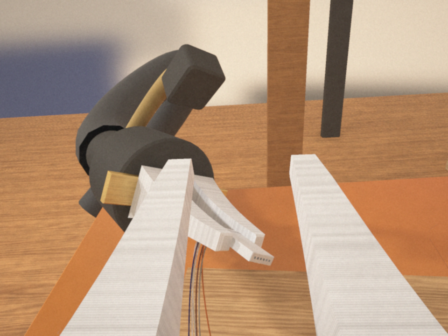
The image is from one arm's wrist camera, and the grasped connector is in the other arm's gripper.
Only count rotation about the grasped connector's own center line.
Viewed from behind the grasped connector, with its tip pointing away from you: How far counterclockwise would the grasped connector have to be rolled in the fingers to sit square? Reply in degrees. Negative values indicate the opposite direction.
-9.5
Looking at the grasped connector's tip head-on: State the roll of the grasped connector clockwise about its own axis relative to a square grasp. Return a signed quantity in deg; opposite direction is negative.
9.5
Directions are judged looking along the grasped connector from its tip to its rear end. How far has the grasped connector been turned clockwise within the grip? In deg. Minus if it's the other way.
9.5
